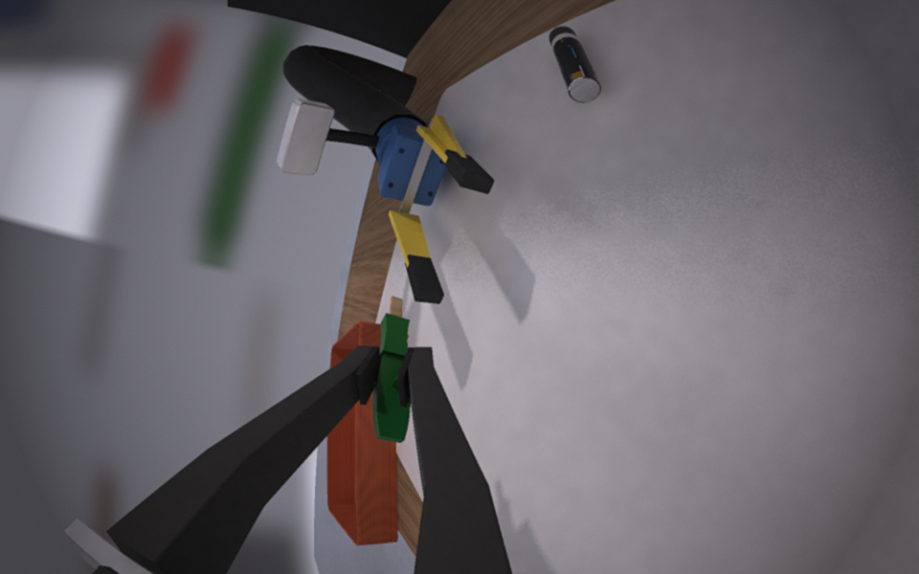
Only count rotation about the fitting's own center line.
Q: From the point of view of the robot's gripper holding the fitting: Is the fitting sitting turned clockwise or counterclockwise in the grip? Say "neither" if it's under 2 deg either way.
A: clockwise
